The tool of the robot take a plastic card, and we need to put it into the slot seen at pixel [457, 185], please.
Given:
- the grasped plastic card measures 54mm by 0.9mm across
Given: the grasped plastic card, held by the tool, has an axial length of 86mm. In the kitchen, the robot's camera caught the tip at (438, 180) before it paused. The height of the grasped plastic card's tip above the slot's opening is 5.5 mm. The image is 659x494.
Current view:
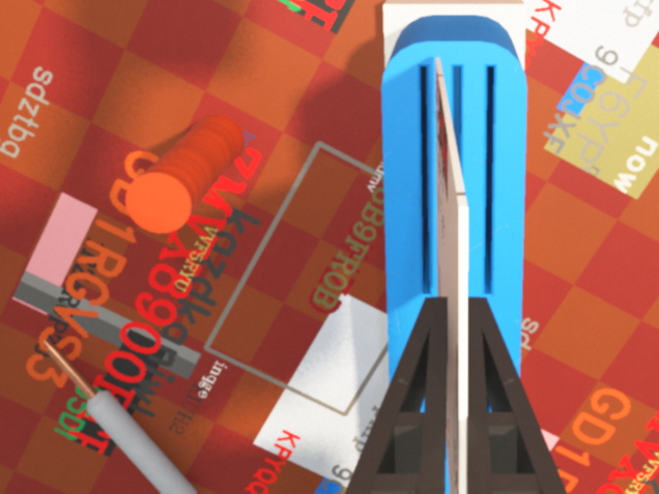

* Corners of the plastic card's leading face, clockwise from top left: (435, 63), (439, 63), (441, 289), (437, 289)
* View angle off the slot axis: 22°
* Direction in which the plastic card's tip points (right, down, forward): [-0.05, -0.23, 0.97]
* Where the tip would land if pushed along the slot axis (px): (438, 171)

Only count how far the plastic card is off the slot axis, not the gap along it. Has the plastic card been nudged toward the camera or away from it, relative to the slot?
Toward it

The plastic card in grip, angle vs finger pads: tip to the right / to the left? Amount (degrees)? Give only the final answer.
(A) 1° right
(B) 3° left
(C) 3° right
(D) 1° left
B

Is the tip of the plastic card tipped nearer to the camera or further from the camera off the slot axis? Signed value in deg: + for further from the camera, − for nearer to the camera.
+2

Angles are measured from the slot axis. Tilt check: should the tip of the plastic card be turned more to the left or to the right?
right

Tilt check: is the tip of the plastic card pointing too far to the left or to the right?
left
